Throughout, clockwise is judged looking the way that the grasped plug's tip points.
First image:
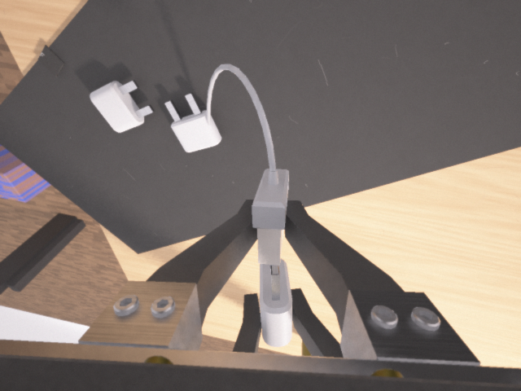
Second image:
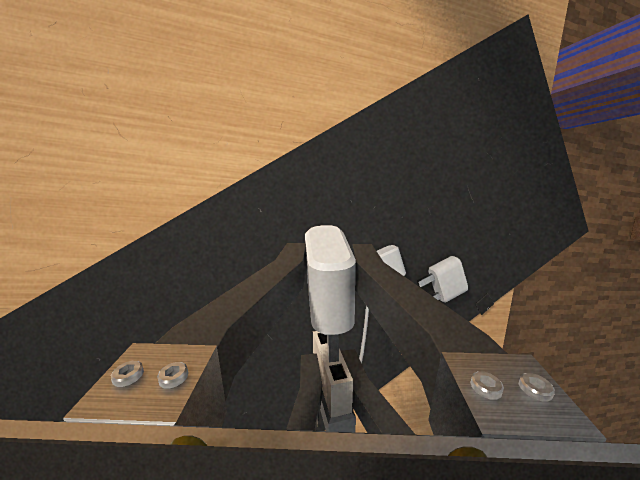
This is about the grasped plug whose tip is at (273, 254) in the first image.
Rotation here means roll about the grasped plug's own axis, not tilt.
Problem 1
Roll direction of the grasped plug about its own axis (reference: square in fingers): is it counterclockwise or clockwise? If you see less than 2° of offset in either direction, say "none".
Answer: Counterclockwise
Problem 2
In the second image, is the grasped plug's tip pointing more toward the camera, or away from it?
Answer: Away
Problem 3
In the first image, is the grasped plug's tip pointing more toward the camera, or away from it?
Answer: Toward
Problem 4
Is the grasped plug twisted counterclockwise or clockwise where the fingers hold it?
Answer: Counterclockwise
